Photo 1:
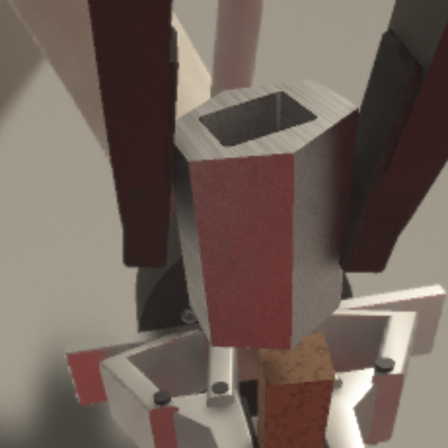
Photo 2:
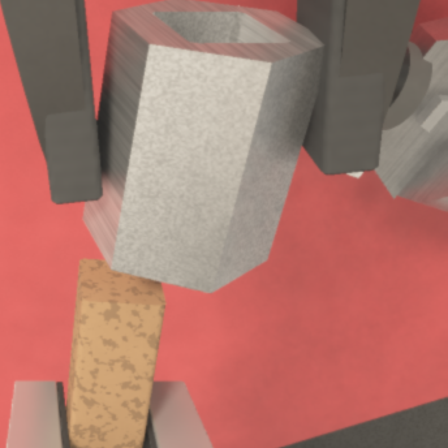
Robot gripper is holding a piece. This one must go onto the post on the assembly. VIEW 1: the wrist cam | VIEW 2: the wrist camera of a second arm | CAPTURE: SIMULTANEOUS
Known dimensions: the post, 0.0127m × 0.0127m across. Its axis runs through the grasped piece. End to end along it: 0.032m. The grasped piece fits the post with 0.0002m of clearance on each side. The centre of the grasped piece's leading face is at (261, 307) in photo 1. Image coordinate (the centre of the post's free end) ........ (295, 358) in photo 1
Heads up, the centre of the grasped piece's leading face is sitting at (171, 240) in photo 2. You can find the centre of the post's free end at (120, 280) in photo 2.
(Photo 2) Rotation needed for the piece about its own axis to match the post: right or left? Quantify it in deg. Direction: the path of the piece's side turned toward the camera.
15 deg left
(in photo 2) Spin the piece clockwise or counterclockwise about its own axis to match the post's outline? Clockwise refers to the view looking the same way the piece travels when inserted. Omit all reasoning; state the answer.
clockwise
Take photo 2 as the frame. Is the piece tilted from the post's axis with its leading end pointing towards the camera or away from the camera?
away
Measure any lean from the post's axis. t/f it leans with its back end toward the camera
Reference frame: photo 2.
true
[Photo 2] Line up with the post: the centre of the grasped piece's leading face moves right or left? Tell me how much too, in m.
0.007 m left
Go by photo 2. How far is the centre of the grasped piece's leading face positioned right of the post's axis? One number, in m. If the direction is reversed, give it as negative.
0.007
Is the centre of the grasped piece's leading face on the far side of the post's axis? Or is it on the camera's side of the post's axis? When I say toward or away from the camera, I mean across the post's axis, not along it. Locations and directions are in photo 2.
camera's side
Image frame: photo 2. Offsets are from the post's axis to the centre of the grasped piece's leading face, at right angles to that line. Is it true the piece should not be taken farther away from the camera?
No
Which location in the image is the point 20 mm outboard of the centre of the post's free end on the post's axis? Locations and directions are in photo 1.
(303, 268)
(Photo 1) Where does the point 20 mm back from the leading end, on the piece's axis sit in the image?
(257, 200)
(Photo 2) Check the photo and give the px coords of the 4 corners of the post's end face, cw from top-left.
(79, 258), (156, 262), (166, 305), (82, 300)
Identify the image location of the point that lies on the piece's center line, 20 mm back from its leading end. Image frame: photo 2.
(199, 114)
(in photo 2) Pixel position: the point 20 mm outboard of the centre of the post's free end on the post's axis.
(135, 165)
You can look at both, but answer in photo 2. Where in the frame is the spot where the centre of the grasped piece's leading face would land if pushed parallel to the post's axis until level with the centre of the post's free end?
(162, 297)
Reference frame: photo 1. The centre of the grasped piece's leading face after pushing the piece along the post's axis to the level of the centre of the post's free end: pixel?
(261, 347)
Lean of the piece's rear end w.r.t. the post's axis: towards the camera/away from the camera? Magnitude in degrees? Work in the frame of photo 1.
2 deg away
